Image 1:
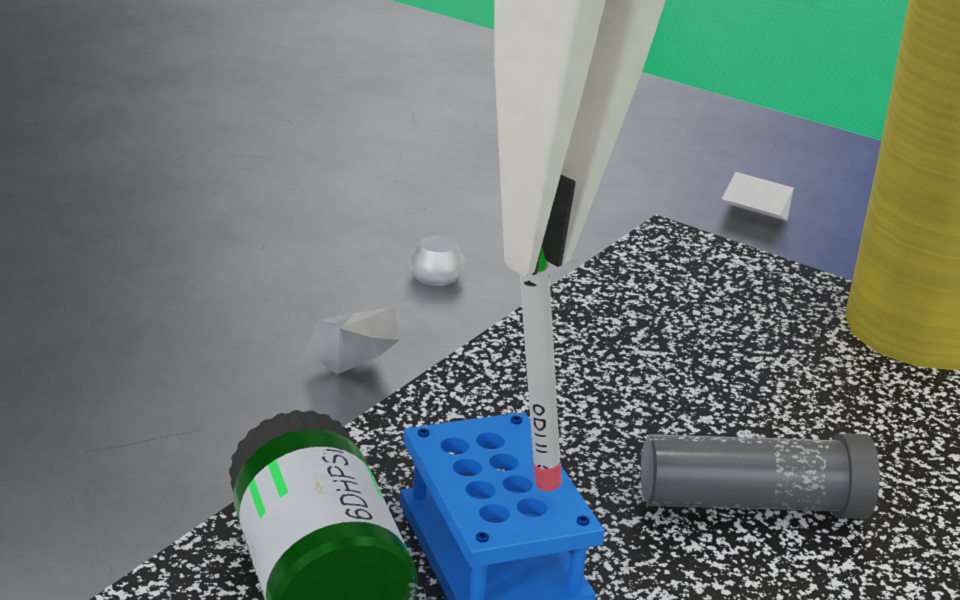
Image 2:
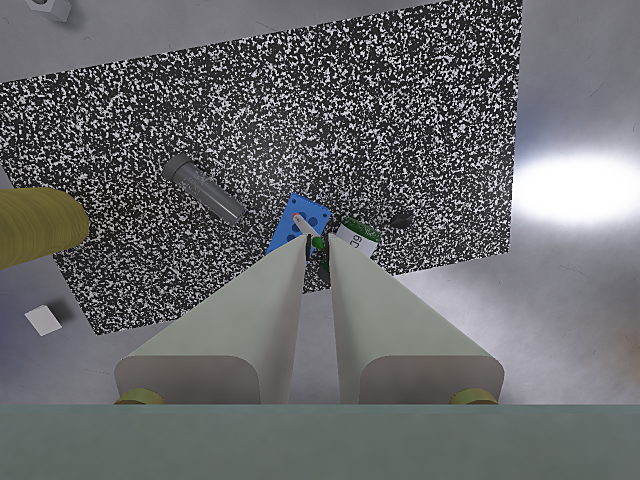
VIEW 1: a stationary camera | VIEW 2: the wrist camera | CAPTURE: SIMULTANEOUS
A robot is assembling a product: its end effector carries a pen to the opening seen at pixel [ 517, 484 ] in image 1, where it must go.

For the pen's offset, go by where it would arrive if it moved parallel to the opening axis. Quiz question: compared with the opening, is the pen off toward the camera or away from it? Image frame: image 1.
Toward it
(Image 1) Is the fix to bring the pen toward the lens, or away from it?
Away from the lens, 9 mm.
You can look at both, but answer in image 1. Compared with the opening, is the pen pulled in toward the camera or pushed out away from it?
Pulled in
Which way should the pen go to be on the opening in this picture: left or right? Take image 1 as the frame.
left
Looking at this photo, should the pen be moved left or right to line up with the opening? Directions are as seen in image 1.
It should be moved left.
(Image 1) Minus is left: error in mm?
10 mm
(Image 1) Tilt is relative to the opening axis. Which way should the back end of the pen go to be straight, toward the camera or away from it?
Away from the camera, by 7.8°.
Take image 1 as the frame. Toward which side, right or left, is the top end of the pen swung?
left
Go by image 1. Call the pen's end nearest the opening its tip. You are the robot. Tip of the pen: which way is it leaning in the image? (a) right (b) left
a
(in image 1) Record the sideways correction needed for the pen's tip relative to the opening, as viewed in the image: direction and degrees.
Left, 7.9°
